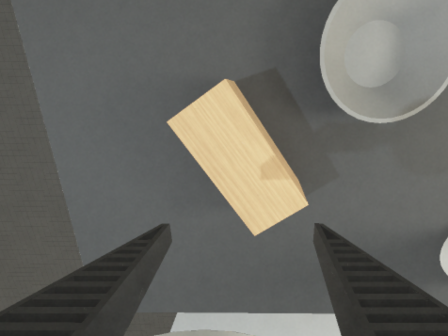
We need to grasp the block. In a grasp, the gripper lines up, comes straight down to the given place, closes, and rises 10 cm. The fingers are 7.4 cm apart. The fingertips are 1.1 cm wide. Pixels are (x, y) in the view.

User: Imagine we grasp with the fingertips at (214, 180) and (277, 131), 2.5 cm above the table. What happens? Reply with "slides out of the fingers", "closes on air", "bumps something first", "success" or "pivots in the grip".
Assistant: success
